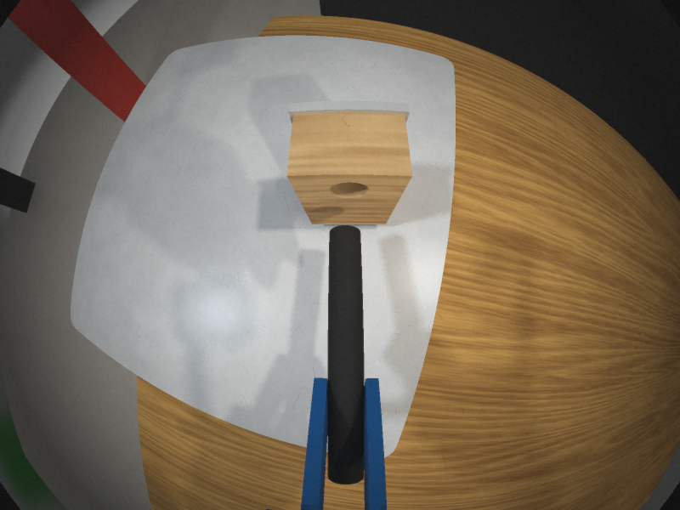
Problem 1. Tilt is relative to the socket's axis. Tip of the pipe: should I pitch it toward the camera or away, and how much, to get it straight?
Toward, 15°
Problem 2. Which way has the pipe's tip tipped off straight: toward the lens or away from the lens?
Away from the lens, by 15°.
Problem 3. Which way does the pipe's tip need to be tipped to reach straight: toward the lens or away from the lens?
Toward the lens, by 15°.
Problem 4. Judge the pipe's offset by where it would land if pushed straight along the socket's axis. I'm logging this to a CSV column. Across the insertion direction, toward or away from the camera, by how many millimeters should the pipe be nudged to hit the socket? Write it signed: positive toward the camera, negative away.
18
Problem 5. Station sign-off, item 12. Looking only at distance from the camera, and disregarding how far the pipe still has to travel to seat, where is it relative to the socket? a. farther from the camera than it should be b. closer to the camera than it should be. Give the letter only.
a
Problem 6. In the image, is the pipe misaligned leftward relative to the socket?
Yes
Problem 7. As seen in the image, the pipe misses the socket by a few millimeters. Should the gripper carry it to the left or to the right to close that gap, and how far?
To the right, 2 mm
